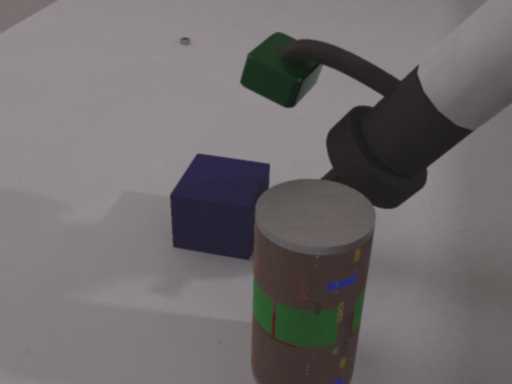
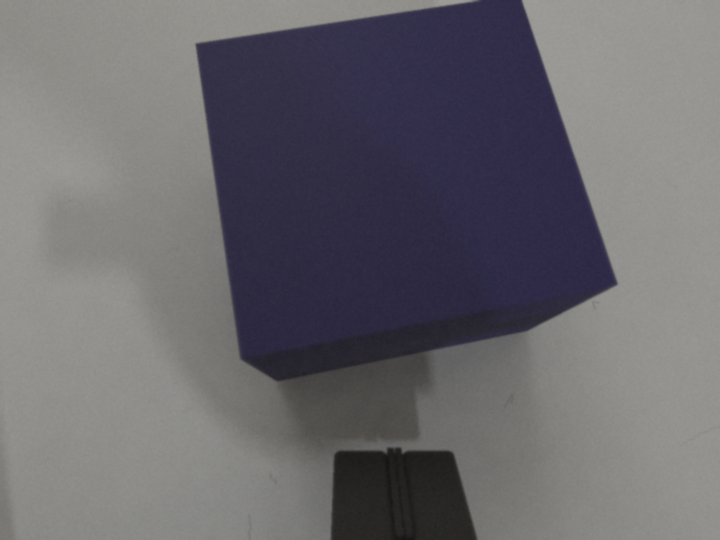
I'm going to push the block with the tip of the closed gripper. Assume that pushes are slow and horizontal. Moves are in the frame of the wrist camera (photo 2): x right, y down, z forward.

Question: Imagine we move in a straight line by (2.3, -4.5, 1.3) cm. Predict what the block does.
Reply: It slides, and turns counterclockwise by about 25° (seen from above).
